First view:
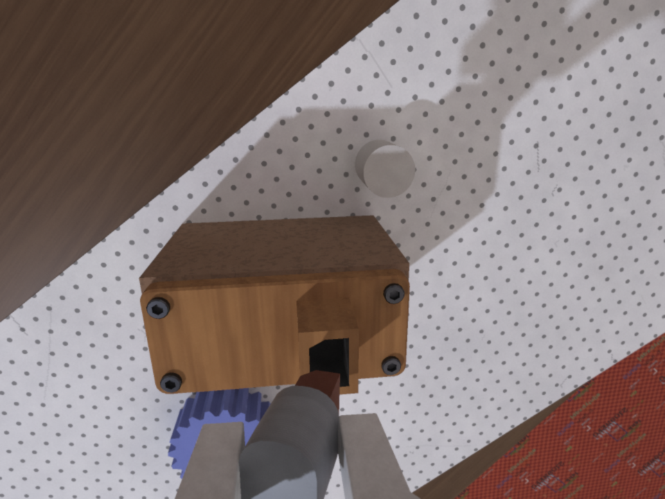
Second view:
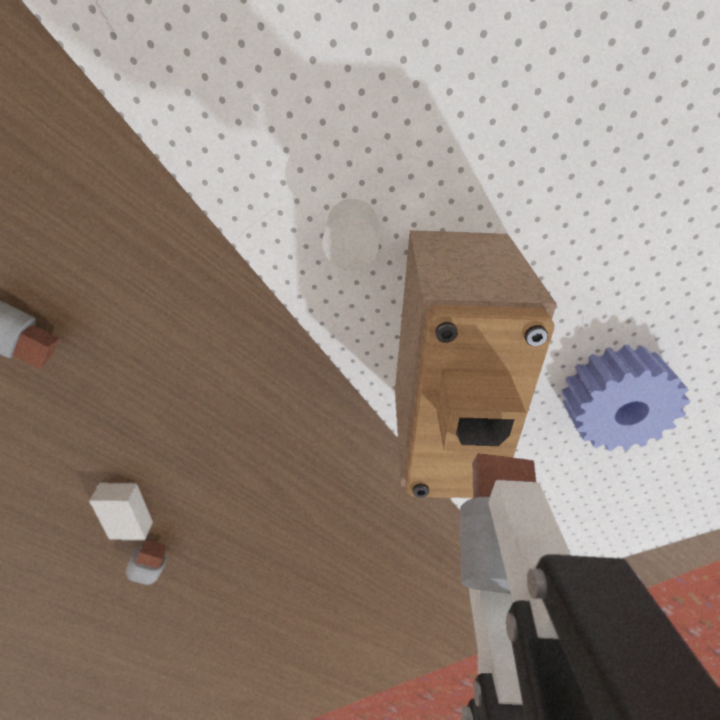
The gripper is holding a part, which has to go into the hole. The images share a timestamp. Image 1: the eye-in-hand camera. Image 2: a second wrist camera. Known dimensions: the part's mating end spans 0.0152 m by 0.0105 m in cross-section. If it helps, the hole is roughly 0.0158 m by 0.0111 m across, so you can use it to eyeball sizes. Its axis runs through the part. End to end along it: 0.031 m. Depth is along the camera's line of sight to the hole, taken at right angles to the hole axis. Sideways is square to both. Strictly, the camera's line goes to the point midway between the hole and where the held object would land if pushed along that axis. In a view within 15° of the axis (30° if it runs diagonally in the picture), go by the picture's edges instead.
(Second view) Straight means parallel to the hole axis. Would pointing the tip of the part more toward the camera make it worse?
Yes
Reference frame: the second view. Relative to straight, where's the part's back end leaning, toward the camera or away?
It's leaning away from the camera.
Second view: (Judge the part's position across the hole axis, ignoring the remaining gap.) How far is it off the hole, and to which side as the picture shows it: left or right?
2.0 mm to the right
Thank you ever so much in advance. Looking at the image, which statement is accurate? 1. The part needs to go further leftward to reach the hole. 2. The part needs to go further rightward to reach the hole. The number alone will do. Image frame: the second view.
1
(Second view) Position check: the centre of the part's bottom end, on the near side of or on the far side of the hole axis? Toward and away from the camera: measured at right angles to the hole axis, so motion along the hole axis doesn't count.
far side
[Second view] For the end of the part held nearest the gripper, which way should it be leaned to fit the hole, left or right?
right
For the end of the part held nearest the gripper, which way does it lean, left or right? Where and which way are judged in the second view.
left
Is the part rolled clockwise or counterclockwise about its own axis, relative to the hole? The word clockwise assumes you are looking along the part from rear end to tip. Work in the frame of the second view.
clockwise
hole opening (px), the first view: (329, 364)
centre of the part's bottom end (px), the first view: (319, 396)
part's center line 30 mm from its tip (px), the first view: (279, 484)
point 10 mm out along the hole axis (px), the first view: (333, 387)
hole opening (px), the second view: (483, 432)
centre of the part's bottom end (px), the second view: (500, 463)
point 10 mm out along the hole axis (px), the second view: (490, 458)
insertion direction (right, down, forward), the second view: [0.02, -0.57, 0.82]
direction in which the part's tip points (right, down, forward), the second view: [0.12, -0.81, 0.58]
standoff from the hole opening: 8.6 mm
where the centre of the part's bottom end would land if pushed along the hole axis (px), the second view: (493, 441)
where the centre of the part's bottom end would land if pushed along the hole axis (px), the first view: (317, 376)
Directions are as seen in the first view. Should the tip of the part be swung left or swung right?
It should be swung left.
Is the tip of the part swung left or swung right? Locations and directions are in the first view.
It's swung right.
